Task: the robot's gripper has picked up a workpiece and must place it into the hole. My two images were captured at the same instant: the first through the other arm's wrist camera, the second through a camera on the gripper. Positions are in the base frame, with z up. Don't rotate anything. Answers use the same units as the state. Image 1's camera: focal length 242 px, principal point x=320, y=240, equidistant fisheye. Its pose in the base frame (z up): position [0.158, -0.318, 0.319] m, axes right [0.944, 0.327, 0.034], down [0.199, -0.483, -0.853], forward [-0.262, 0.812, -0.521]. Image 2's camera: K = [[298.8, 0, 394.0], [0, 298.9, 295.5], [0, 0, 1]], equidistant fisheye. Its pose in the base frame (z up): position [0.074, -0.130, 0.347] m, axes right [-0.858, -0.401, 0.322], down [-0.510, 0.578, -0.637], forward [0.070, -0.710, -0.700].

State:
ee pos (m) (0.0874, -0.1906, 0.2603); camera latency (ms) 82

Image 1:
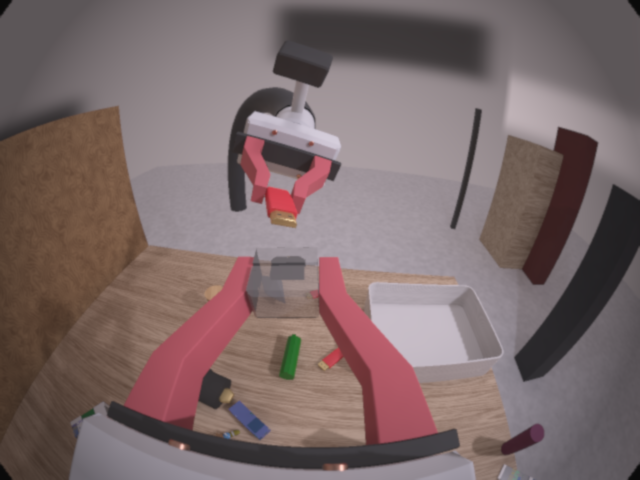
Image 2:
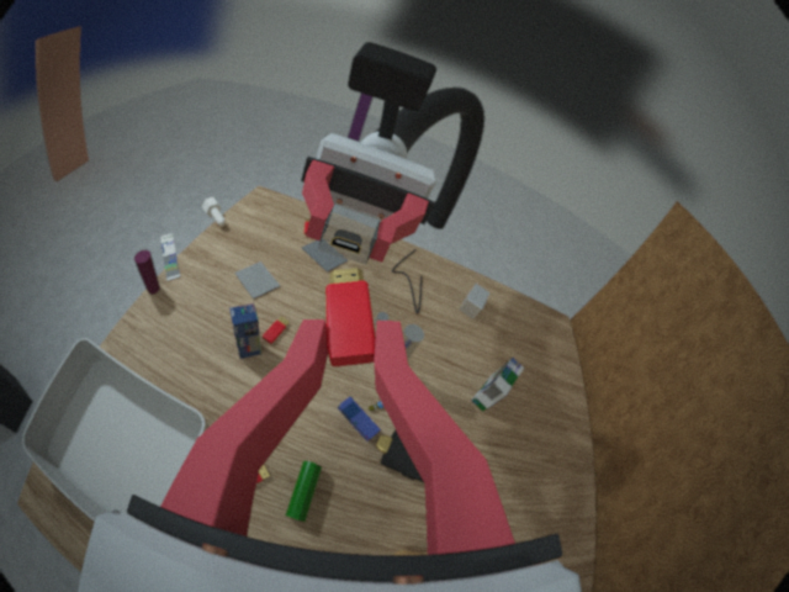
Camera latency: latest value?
82 ms

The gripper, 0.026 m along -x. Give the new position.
(0.0614, -0.1906, 0.2603)
